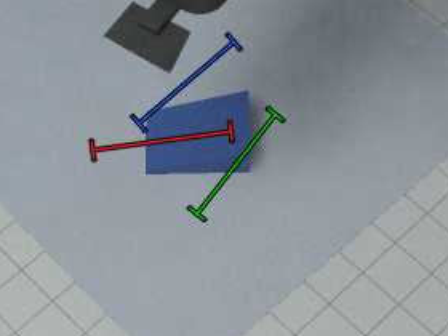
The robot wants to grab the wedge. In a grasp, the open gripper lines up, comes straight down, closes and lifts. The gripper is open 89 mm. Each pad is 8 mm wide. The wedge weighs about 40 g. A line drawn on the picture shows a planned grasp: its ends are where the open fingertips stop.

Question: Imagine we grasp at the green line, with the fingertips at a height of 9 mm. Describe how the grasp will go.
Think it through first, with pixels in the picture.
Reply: Open fingertips: (197, 213) and (275, 114)
Way in: clear.
The fingers overlap it by 16 mm from their tips.
They meet a corner or a slope.
That's too steep for friction to hold.
Answer: It slips out as the fingers close.
